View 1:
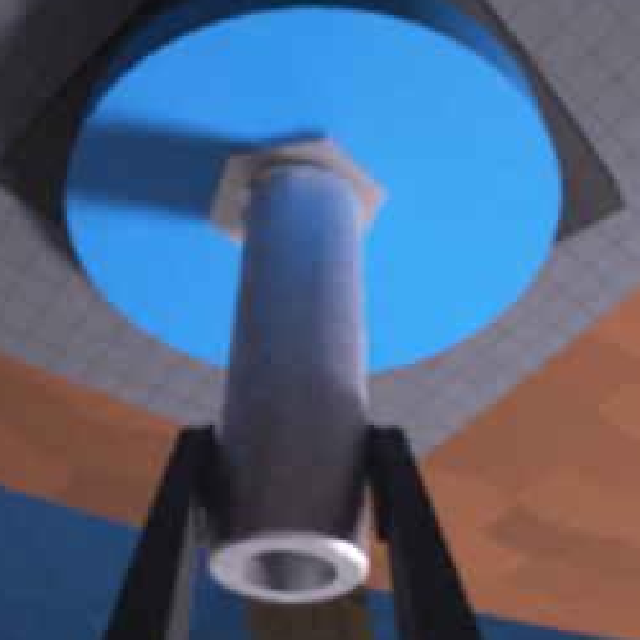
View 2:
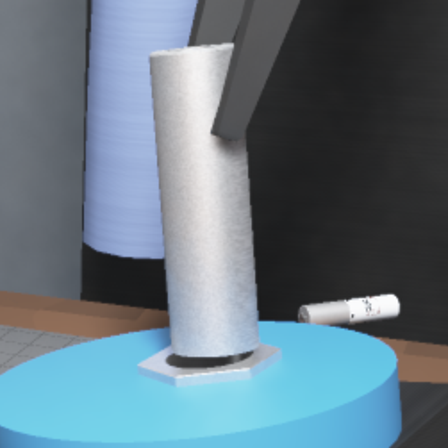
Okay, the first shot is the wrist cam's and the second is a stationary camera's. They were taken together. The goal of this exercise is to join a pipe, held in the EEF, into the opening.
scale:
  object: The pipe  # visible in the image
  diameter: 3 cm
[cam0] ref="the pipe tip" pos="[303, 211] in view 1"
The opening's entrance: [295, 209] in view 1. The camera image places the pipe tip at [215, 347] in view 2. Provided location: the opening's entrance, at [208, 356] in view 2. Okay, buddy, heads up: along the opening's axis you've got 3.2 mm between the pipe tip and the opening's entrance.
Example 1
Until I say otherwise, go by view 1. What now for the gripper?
Swing the pipe's rear end 2 degrees right and 3 degrees to the far side, pivoting on its tip. Shift the pipe 2.3 mm left and 2.0 mm to the far side. Then push it straight in.
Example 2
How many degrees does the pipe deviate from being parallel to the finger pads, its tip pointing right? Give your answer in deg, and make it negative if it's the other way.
3
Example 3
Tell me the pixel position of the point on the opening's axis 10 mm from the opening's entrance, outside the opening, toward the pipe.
[295, 234]
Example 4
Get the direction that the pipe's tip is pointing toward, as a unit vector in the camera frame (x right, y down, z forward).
[0.04, -0.79, 0.62]
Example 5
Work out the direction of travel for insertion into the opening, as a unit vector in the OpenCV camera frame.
[0.01, -0.82, 0.58]
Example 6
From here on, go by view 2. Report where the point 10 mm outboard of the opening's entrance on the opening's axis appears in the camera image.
[205, 328]
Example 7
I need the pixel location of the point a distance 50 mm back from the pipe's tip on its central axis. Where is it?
[205, 203]
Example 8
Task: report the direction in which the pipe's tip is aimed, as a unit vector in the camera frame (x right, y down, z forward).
[0.11, 0.97, 0.20]
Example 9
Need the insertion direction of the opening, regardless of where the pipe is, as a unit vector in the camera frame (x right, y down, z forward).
[0.15, 0.96, 0.24]
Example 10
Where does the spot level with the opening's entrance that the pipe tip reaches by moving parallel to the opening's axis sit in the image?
[216, 356]
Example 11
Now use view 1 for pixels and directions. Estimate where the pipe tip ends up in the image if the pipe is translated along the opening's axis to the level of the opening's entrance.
[303, 203]
